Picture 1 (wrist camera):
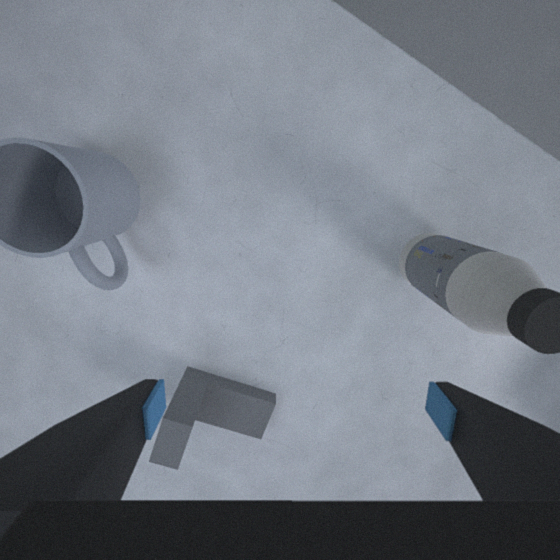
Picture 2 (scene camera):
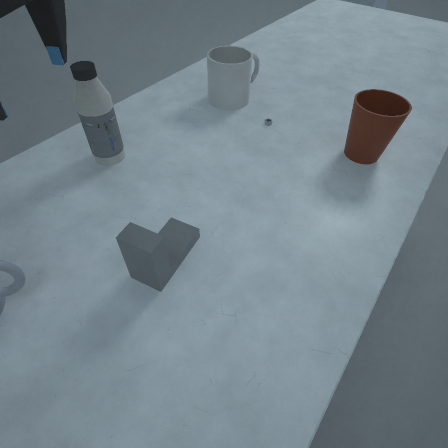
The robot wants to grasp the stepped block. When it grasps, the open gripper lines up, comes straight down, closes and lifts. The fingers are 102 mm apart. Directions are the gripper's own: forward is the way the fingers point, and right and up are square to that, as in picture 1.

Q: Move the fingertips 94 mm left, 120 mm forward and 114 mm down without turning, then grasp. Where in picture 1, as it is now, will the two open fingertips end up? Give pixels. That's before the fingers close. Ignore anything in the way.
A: [104, 427] and [230, 428]

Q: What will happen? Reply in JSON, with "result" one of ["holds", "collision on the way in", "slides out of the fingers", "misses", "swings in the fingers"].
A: {"result": "holds"}
